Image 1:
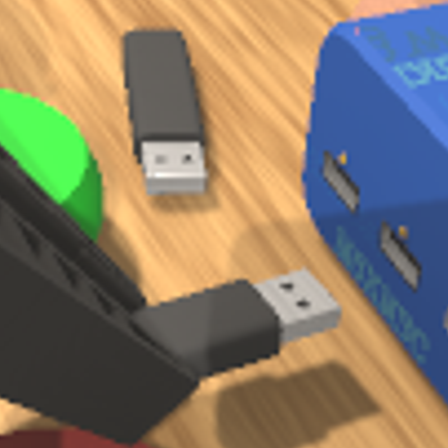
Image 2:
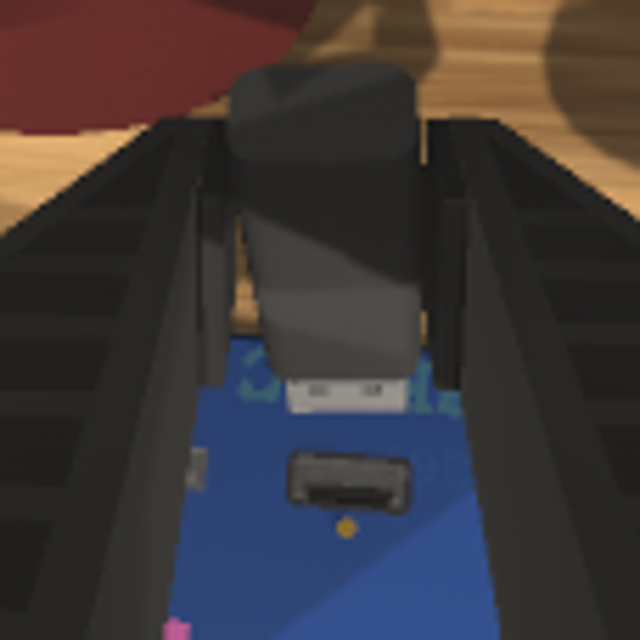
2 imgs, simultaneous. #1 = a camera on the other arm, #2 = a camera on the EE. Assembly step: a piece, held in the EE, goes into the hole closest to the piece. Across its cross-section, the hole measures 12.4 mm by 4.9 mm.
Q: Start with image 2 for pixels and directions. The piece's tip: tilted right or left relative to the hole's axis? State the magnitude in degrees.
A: Right, 4 degrees

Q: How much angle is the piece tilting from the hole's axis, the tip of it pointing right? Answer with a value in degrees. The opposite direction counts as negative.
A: 4

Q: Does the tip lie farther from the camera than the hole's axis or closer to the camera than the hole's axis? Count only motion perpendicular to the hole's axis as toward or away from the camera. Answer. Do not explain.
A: Farther

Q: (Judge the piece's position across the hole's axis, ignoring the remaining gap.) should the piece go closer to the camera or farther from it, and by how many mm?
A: closer to the camera, 4.4 mm

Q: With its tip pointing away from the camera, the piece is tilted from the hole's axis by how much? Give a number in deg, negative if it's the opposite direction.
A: 0

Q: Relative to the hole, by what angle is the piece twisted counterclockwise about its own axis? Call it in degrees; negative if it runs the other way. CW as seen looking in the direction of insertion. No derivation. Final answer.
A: 4
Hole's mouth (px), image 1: [399, 255]
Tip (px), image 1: [323, 296]
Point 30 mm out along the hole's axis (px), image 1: [242, 294]
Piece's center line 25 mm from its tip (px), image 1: [193, 337]
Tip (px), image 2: [347, 392]
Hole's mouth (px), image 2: [349, 481]
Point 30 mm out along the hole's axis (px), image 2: [357, 374]
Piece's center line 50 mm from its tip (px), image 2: [323, 125]
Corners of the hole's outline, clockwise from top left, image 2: [295, 455], [406, 464], [404, 508], [291, 499]
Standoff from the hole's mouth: 0.0147 m
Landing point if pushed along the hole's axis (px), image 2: [344, 442]
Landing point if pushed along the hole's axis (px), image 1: [397, 278]

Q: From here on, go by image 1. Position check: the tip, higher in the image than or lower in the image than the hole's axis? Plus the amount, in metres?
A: Lower, 0.0037 m
